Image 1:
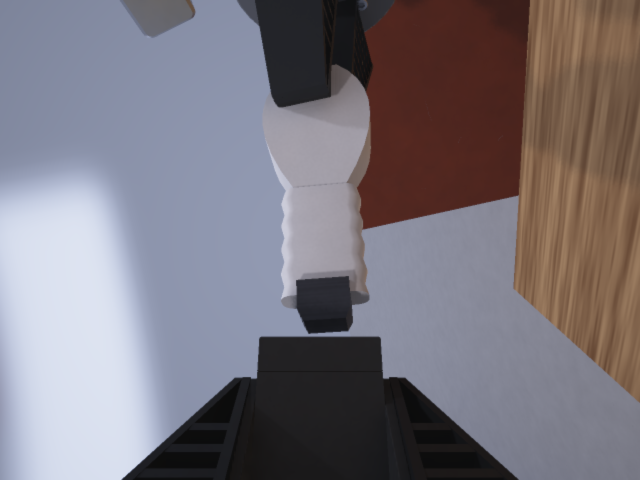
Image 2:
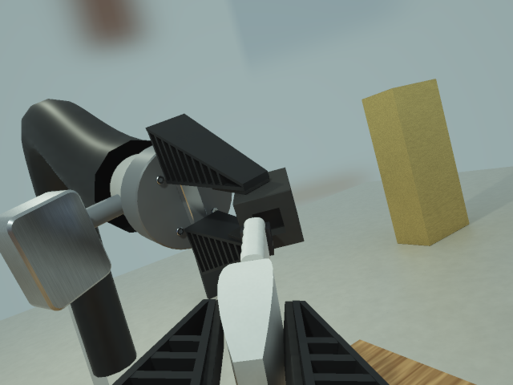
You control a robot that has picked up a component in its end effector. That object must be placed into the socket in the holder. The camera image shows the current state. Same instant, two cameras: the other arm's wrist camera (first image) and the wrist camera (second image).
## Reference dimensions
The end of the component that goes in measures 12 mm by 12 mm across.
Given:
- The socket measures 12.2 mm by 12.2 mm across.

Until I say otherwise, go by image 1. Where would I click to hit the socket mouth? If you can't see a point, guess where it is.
(320, 352)

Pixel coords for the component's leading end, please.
(326, 326)

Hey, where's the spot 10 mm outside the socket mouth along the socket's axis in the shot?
(320, 312)

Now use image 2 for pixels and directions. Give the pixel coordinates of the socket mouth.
(269, 223)

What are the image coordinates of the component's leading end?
(257, 234)

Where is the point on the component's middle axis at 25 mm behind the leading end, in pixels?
(256, 263)

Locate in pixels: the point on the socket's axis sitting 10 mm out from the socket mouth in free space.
(269, 233)

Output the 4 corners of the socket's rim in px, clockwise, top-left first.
(251, 214), (279, 207), (286, 232), (259, 239)

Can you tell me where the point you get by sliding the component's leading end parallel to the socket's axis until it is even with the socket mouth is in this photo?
(257, 229)

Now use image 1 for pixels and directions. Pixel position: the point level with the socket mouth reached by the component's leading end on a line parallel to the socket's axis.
(326, 345)

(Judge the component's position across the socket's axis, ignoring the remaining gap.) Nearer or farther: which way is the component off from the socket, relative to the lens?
Nearer

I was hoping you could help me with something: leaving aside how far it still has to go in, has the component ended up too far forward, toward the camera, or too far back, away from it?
forward

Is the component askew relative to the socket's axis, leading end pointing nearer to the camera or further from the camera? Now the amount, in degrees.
0°

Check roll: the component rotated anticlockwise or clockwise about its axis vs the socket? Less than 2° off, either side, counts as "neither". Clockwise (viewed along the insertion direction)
clockwise

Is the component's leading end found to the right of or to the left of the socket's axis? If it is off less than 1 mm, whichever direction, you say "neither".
right

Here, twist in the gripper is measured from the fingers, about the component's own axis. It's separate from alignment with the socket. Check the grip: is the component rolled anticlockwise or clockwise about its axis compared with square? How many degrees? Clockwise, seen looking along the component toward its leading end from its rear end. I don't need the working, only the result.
10° anticlockwise

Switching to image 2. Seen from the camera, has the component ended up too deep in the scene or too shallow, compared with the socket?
Too deep
